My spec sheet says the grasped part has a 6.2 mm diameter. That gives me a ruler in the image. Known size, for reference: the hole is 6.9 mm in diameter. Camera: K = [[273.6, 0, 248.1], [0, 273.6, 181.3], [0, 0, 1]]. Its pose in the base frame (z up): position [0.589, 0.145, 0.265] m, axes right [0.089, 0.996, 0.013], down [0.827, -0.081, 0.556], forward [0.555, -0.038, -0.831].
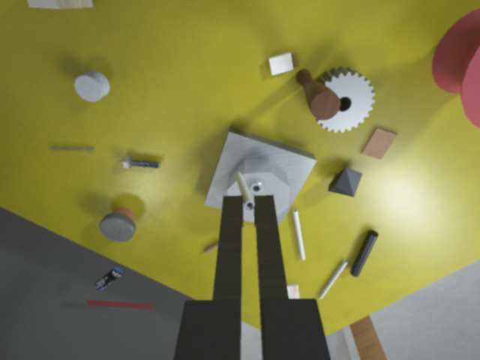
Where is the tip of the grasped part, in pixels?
(238, 175)

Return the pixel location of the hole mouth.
(256, 188)

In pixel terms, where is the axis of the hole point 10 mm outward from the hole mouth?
(256, 194)

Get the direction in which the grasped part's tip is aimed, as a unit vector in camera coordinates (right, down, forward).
[-0.11, -0.23, 0.97]

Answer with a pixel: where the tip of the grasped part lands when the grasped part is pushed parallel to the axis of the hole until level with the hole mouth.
(238, 171)

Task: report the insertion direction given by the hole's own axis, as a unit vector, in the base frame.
[0.00, 0.00, -1.00]

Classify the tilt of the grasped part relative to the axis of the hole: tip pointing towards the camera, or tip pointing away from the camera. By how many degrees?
away, 20°

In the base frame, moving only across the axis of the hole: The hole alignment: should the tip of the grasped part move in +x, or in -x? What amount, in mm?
+x, 21 mm

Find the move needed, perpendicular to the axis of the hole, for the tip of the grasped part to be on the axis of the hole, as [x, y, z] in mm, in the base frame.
[20.9, 15.5, 0.0]

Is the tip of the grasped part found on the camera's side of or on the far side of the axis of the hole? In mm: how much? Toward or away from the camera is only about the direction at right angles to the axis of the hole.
camera's side, 20 mm

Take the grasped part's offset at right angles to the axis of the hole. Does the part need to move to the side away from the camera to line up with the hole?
Yes

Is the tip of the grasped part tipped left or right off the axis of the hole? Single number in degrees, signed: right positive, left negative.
-6

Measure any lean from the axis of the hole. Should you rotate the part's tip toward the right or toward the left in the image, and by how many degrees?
Toward the right, 6°
